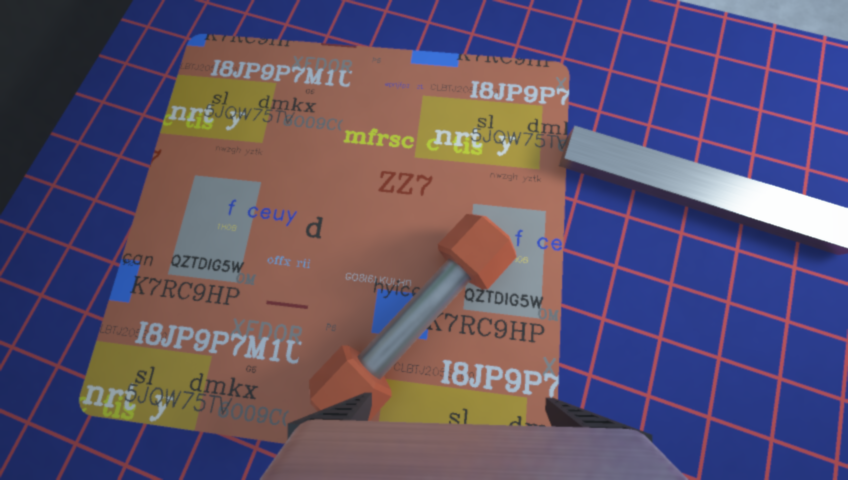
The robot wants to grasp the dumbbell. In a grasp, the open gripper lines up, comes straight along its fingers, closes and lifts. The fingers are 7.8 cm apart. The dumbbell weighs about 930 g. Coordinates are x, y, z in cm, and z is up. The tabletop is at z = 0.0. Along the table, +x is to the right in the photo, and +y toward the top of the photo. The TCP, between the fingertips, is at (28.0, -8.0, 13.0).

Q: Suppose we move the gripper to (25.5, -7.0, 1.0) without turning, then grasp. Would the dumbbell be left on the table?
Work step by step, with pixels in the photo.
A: Open fingertips: (366, 355) and (467, 357)
Their height above the table: 1.0 cm
Way in: a finger hits the dumbbell at (352, 378).
Answer: Yes.

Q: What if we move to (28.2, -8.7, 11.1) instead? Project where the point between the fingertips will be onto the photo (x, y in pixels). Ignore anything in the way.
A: (459, 409)

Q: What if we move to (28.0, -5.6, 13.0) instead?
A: (456, 347)

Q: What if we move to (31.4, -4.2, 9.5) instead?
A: (513, 317)

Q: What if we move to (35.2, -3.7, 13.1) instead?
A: (609, 305)

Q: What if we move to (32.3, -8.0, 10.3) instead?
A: (537, 391)

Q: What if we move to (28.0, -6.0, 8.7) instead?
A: (452, 349)

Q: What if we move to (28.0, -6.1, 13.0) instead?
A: (457, 358)

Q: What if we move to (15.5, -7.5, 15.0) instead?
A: (157, 395)
